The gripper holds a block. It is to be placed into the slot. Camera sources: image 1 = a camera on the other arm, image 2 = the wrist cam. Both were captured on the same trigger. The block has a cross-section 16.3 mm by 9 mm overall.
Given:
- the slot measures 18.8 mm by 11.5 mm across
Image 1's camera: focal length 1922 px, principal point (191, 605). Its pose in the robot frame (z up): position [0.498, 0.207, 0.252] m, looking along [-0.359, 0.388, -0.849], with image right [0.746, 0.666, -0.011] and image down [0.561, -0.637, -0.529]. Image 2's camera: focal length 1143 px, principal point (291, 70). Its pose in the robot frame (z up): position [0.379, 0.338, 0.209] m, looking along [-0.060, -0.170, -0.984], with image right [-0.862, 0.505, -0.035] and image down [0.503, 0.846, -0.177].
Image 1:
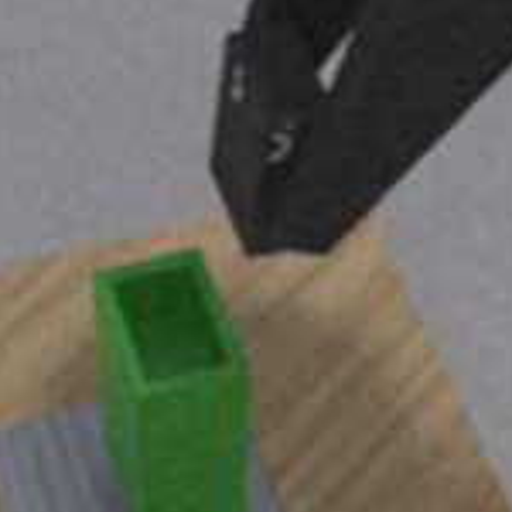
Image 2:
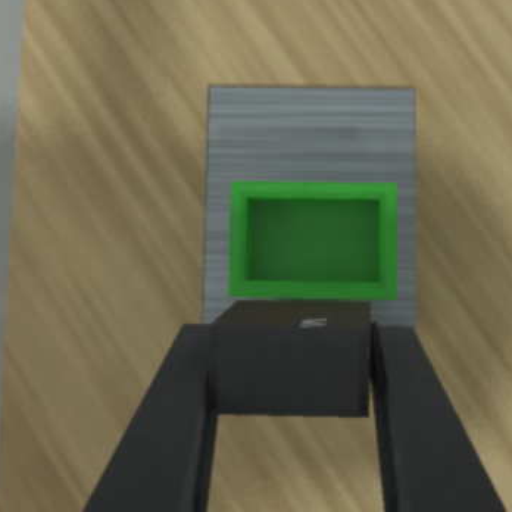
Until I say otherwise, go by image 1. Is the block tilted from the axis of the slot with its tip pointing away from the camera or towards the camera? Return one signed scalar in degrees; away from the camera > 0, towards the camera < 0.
+1
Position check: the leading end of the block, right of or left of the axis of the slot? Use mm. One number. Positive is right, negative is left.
+12
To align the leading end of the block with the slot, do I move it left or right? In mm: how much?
left, 12 mm
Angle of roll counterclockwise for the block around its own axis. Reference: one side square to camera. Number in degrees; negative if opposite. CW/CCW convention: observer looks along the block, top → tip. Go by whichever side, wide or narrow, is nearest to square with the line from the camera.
+25
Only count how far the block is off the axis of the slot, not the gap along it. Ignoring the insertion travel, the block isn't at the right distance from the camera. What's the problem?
It's too far from the camera.
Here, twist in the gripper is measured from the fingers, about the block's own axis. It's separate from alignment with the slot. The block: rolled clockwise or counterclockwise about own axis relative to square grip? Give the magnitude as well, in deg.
0°
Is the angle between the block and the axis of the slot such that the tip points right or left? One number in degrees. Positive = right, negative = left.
-6
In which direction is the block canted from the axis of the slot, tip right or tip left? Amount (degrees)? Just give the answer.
left, 6°
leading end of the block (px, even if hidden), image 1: (258, 212)
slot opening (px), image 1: (169, 317)
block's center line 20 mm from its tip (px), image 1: (277, 98)
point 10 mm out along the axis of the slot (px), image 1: (167, 268)
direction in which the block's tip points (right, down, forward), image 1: [-0.09, 0.52, 0.85]
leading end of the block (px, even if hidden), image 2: (303, 337)
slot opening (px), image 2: (312, 239)
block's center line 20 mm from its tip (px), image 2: (291, 364)
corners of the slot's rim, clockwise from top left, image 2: (246, 196), (380, 198), (380, 282), (244, 280)
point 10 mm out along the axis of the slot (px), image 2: (311, 237)
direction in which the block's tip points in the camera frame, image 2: [0.08, 0.09, 0.99]
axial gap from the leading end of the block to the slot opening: 17 mm
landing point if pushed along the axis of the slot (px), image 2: (306, 330)
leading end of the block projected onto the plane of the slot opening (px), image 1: (256, 300)
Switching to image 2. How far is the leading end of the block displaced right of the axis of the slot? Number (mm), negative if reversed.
-1
